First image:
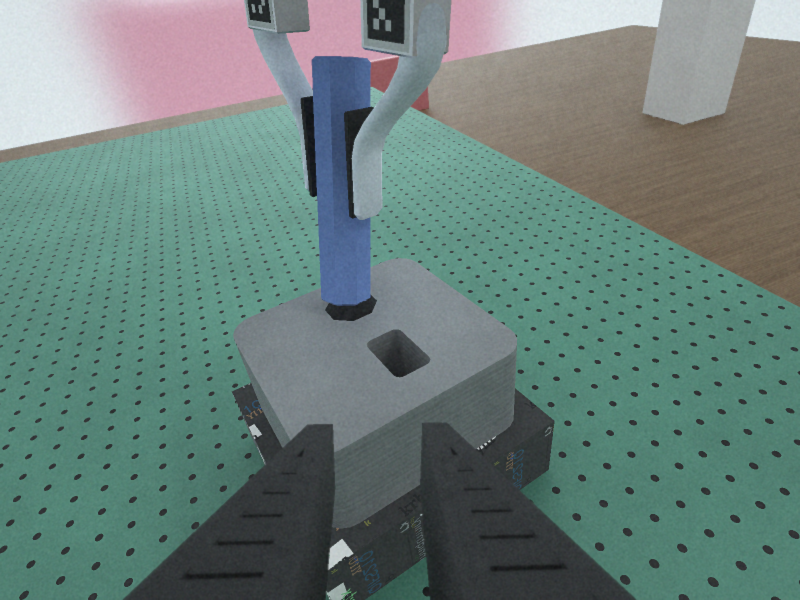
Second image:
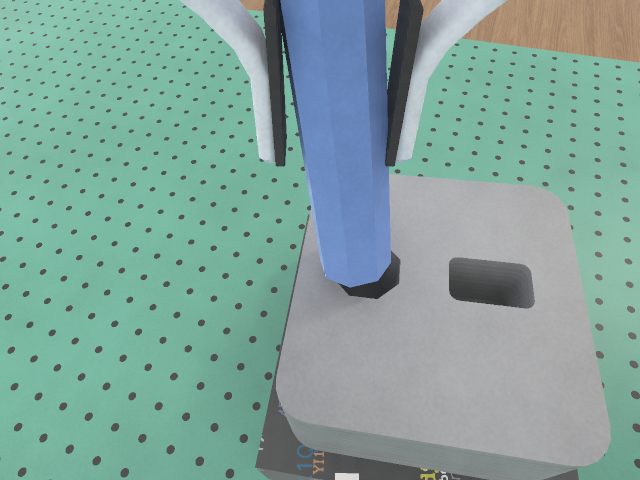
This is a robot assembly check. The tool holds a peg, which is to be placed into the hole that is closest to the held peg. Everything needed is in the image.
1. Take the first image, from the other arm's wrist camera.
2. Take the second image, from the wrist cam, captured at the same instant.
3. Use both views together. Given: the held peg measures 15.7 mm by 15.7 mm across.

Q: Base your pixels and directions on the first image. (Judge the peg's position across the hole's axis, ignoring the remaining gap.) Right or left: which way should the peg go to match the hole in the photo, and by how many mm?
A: Right, 1 mm
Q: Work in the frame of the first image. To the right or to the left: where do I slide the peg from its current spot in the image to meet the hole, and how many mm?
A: To the right, 1 mm
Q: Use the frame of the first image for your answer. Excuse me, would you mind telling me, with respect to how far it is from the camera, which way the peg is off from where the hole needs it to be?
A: Too far from the camera
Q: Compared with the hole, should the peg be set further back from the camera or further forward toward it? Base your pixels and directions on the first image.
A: Further forward
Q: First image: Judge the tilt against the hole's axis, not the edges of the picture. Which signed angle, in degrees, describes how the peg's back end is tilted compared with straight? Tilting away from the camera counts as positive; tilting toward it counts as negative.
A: +11°
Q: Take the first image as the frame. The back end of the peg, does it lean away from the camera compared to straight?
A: Yes
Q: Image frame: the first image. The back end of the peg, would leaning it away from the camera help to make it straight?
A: No
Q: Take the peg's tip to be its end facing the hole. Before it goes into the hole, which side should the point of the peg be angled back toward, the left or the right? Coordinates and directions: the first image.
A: It should be angled back toward the right.
